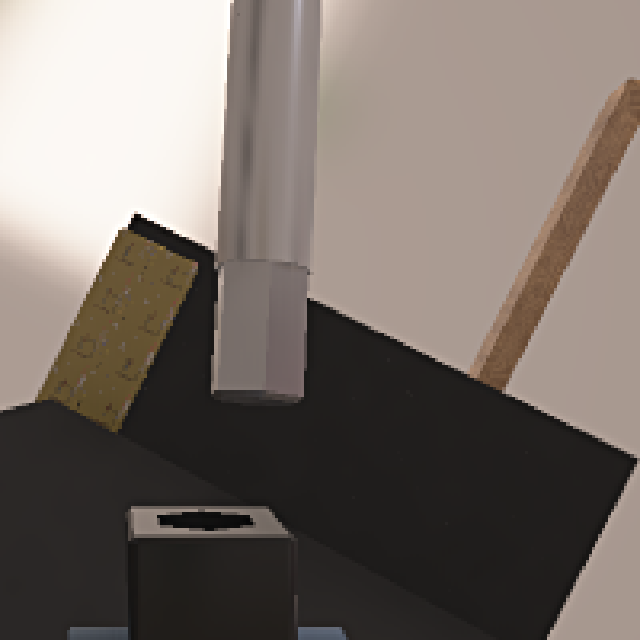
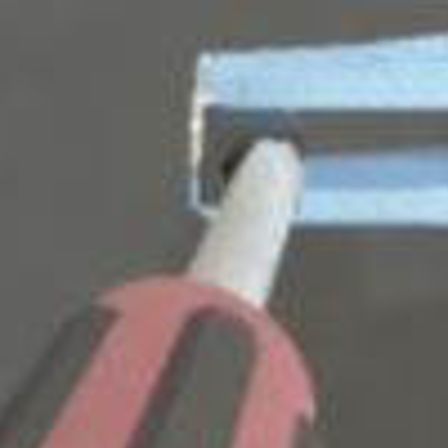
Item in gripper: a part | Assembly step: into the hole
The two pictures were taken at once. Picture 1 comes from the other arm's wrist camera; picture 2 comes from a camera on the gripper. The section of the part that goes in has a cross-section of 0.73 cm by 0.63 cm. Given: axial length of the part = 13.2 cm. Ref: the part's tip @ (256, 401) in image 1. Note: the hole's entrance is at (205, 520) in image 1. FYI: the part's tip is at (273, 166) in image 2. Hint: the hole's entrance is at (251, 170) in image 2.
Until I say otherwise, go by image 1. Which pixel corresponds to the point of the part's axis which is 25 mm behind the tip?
(272, 87)
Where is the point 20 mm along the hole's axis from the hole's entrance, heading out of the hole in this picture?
(202, 256)
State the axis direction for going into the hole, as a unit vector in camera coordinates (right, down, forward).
[0.01, 1.00, -0.07]
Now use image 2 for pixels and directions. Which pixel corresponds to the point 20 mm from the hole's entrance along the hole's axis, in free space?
(260, 226)
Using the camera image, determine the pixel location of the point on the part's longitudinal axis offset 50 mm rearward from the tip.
(225, 287)
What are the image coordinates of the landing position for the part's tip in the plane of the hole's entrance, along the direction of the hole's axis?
(268, 144)
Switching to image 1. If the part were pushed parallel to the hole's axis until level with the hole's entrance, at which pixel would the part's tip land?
(257, 525)
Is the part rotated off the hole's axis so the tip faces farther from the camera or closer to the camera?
Closer
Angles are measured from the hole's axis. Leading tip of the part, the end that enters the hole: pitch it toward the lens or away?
Away
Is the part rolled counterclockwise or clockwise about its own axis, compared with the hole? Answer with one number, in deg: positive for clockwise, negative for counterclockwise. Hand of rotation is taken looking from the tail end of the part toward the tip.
-1
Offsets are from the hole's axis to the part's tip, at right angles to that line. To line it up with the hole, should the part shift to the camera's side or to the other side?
the other side
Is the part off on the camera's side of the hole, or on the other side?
the camera's side
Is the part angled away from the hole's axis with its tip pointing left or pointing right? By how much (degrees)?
Left, 4°
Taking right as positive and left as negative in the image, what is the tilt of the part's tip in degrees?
-4°
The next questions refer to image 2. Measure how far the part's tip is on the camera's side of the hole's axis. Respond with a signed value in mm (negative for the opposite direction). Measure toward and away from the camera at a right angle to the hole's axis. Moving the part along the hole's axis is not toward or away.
3.1
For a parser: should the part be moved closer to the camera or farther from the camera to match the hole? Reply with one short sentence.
It should be moved farther from the camera.
